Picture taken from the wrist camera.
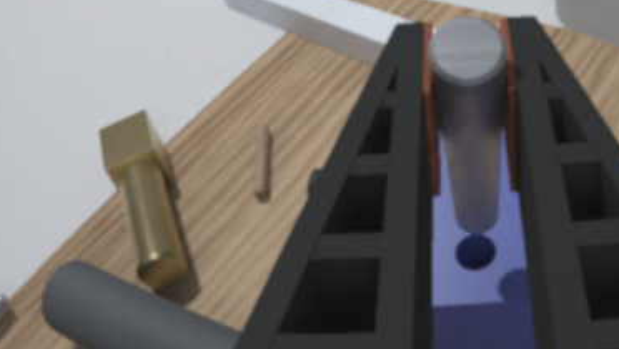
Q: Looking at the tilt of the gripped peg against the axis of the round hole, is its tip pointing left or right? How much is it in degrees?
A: 3 degrees left

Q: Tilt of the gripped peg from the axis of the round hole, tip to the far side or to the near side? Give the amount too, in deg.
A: 17 degrees to the far side
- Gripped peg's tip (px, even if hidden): (476, 214)
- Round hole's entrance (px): (475, 252)
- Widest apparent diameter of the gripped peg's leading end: 38 px
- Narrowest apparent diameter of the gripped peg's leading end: 36 px
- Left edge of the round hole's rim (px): (455, 257)
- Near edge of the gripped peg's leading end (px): (481, 231)
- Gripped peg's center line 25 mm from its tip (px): (474, 178)
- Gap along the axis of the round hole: 15 mm
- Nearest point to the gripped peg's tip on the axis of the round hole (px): (466, 220)
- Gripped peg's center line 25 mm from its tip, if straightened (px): (458, 146)
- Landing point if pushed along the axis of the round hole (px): (485, 246)
